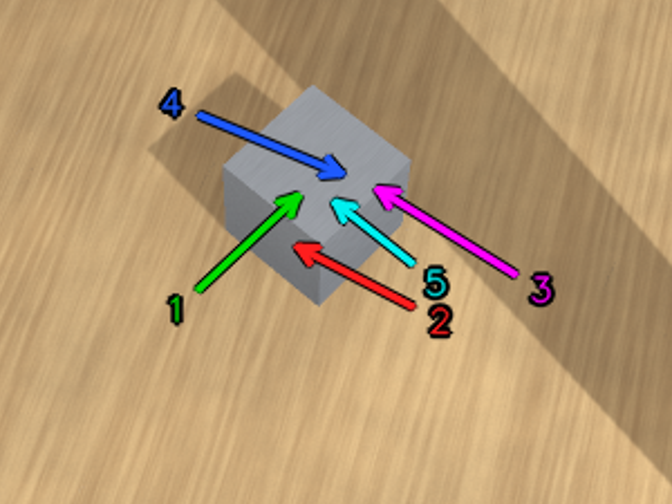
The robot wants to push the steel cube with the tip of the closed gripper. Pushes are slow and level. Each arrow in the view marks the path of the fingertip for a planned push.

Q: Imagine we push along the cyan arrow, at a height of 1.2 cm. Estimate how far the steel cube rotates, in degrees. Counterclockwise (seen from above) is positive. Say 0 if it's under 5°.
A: 22
